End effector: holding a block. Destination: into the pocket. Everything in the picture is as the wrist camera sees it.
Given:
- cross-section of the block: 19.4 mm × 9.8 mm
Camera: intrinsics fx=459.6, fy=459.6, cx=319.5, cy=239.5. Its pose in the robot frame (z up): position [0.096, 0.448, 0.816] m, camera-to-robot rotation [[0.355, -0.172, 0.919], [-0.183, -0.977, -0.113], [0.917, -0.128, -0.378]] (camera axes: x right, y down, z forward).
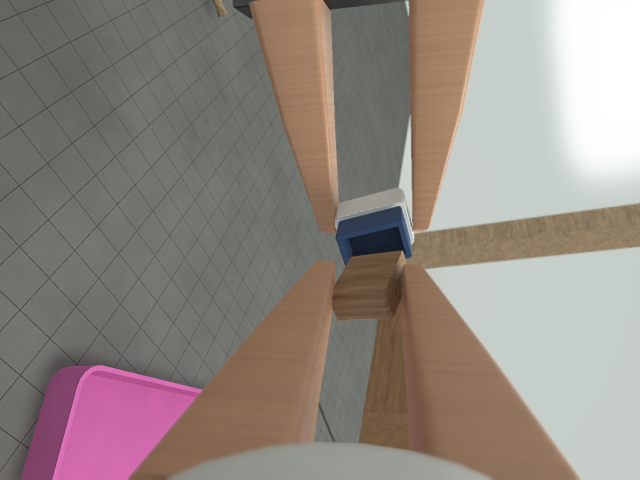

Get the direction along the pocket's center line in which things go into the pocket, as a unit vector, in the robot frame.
[0.93, 0.31, -0.17]
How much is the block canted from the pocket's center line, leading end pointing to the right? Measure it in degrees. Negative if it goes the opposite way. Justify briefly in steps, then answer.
Leading end at [380, 264]
20 mm back along its center line: [364, 297]
If it were straight, that would be at [381, 295]
The difference has a component of 16.6 px to the left
At about 3.16 px/mm, that's 16.6 / 3.16 = 5.3 mm
Its tail end leans asin(5.3 / 20) = 15° that way, so its leading end points to the right
Answer: +15
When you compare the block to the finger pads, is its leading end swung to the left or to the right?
right
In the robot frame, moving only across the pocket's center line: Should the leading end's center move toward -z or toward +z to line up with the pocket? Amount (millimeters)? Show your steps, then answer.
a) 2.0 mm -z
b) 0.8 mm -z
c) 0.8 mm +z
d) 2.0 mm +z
Move to the right ≈ -2.6 mm, along [0.24, -0.17, 0.96]
Move further from the camera ≈ -2.0 mm, along [0.27, -0.93, -0.24]
z: -2.6 × 0.96 + -2.0 × -0.24 = -2.0 mm
Answer: a
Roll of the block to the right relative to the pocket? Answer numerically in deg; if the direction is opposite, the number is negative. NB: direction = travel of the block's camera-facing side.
-2
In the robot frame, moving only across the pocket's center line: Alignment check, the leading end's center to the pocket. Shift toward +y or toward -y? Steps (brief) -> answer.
Move to the right ≈ -2.6 mm, along [0.24, -0.17, 0.96]
Move further from the camera ≈ -2.0 mm, along [0.27, -0.93, -0.24]
y: -2.6 × -0.17 + -2.0 × -0.93 = 2.3 mm
Answer: +y
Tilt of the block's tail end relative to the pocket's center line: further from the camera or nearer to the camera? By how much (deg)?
4° further
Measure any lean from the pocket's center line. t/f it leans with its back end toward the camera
false
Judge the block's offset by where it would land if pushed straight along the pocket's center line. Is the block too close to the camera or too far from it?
Too far
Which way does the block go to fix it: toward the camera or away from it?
Toward the camera, 2.0 mm.
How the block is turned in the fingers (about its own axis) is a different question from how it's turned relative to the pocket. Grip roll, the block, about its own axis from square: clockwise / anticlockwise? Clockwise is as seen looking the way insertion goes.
anticlockwise
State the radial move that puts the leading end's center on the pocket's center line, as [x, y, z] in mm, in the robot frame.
[-1.2, 2.3, -2.0]
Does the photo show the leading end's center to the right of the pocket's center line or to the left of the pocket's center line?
right
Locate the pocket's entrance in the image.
[373, 246]
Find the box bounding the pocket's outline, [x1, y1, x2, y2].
[341, 226, 406, 266]
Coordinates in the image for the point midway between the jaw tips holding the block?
[367, 278]
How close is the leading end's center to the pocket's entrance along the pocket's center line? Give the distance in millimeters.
9.5 mm
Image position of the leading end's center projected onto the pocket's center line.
[373, 259]
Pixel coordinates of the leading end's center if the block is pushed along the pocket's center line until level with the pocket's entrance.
[380, 251]
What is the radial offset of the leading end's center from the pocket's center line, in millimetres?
3.3
